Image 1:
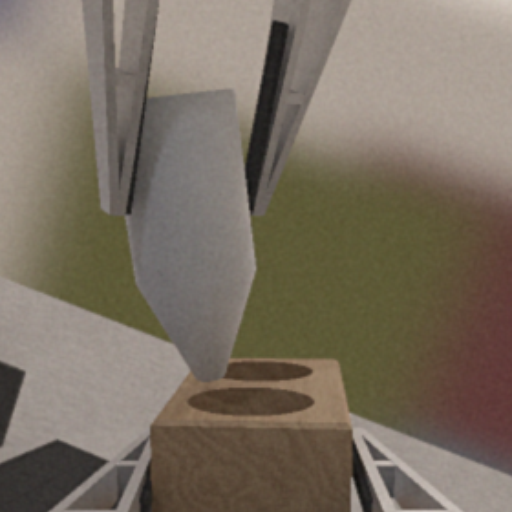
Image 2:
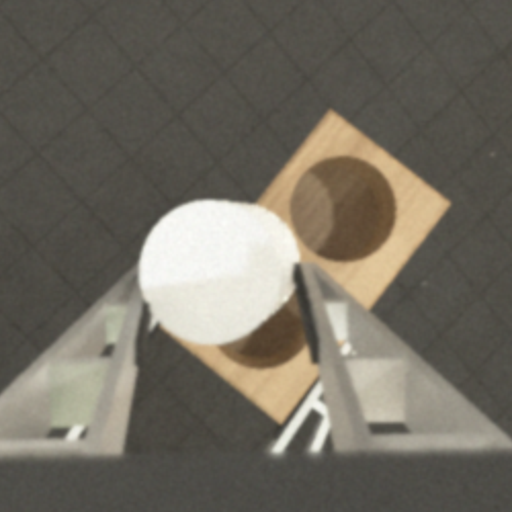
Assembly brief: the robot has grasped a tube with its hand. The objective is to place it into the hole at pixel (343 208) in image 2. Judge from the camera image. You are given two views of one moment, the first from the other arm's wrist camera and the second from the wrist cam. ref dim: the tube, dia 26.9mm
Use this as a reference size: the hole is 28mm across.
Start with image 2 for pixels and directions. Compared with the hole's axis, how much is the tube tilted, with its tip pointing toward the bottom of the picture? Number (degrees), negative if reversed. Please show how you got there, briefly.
Tip at (255, 257)
50 mm back along its center line: (221, 268)
If it were straight, that would be at (264, 257)
The difference has a component of 10.6 px toward the bottom of the picture
At about 4.99 px/mm, that's 10.6 / 4.99 = 2.1 mm
Its rear end leans asin(2.1 / 50) = 2° that way, so its tip points toward the top of the picture
Final answer: -2

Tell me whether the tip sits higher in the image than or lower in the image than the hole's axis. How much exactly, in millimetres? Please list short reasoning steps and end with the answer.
Tip at (255, 257), hole at (343, 208)
Gap along the axis ≈ 3.0 mm
Pushed straight in, it lands at (255, 257)
Its miss has a component of 48.7 px toward the bottom of the picture
Scale that way ≈ 3.85 px/mm
Offset = 48.7 / 3.85 = 12.6 mm
Final answer: 12.6 mm lower

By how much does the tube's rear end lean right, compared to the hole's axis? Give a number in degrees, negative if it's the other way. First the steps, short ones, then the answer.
Tip at (255, 257)
50 mm back along its center line: (221, 268)
If it were straight, that would be at (264, 257)
The difference has a component of 43.0 px left
At about 4.96 px/mm, that's 43.0 / 4.96 = 8.7 mm
Its rear end leans asin(8.7 / 50) = 10° that way, so its tip points right
Final answer: -10
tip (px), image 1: (210, 376)
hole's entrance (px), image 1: (259, 370)
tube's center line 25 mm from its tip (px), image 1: (195, 271)
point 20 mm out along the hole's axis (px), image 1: (260, 294)
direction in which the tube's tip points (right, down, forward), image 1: [0.11, 0.95, 0.29]
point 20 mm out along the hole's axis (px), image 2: (354, 204)
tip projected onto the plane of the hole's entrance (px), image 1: (210, 389)
